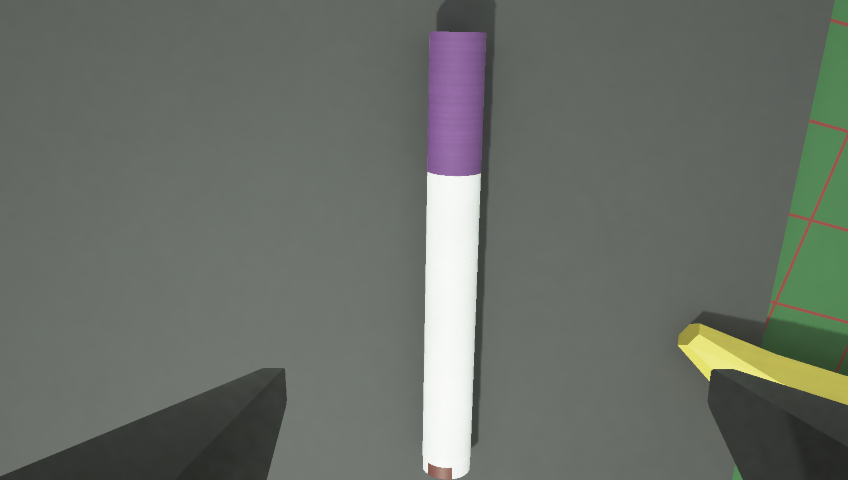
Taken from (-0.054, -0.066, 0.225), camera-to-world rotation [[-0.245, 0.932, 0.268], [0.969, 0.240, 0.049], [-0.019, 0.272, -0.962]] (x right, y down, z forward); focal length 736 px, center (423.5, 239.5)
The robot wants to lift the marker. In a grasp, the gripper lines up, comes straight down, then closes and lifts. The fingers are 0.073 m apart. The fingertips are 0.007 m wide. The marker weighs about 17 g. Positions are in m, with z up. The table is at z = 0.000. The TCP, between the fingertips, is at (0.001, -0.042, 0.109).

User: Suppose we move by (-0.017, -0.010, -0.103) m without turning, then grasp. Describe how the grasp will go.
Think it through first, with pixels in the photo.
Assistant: Open fingertips: (331, 171) and (575, 170)
Their height above the table: 0.007 m
Way in: clear.
The fingers overlap it by 0.009 m from their tips.
Width at the pads: 0.015 m
Once gripped, the pads press on it head-on.
Weight: about 17 g
Center of mass: (451, 265), 0.030 m horizontally from the middle of where it's gripped
The pads can hold that.
Answer: It's held firmly, and lifts cleanly.
